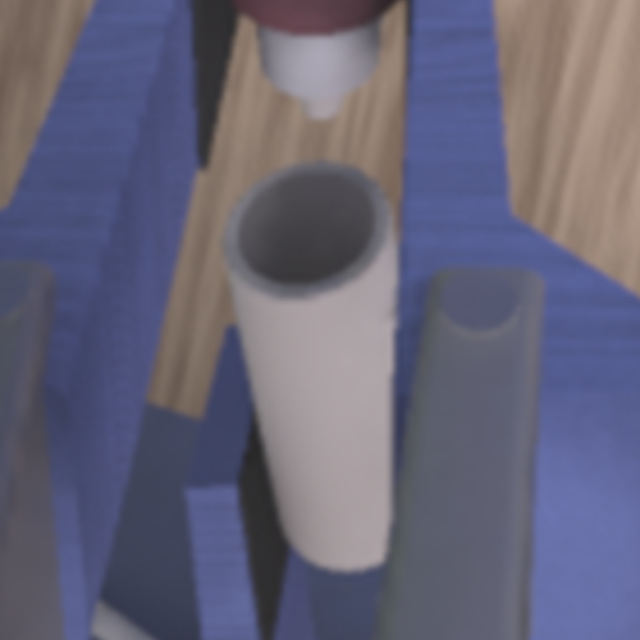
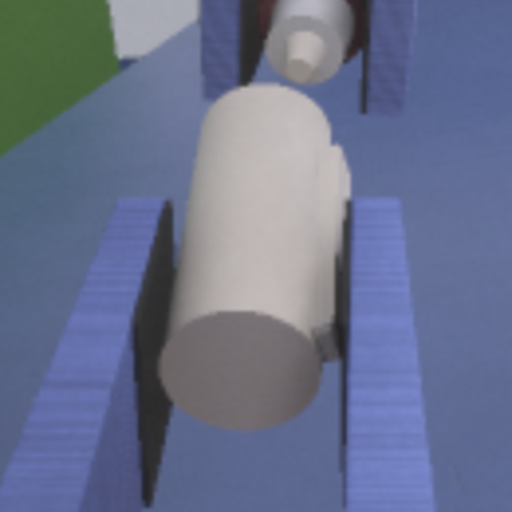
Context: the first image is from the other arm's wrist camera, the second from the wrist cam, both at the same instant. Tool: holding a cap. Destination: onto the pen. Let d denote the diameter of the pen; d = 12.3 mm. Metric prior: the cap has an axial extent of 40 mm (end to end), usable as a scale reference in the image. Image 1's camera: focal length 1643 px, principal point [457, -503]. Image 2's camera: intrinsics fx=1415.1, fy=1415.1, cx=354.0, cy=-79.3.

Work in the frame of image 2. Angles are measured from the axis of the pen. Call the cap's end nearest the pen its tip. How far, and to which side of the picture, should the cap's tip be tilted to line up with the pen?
6° to the right
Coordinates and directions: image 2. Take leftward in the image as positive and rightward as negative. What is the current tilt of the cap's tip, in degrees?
6°
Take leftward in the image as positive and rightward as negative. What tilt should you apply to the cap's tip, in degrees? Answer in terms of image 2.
-6°
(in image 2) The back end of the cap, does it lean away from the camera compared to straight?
Yes
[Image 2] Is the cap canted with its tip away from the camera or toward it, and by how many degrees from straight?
Tip toward the camera, 2°
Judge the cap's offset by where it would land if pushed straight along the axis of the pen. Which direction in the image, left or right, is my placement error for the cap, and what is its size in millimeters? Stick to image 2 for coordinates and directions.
Left, 2 mm
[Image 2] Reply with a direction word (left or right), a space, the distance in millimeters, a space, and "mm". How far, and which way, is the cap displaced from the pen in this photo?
left 2 mm
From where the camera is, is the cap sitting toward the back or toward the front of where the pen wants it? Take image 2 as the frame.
back
